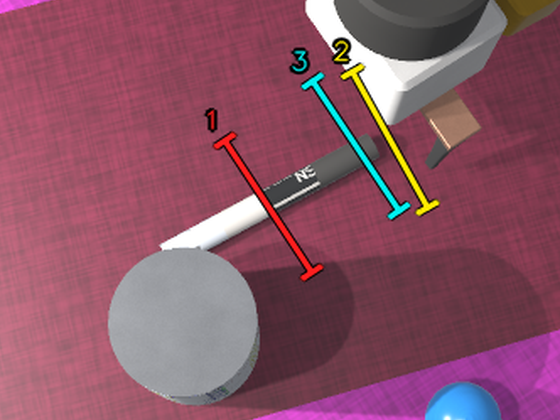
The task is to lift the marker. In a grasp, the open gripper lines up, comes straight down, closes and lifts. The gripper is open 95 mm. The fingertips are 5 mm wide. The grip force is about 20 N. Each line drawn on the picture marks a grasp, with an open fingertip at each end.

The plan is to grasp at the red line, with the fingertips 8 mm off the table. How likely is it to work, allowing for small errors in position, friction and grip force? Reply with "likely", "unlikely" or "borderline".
likely
